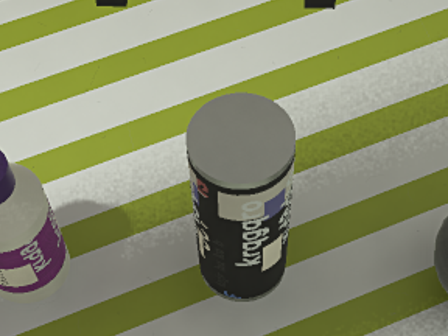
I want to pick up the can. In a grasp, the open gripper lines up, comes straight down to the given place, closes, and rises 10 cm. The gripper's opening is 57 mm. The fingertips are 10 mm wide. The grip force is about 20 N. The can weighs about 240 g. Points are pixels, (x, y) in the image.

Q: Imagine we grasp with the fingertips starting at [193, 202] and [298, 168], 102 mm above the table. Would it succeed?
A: Yes.
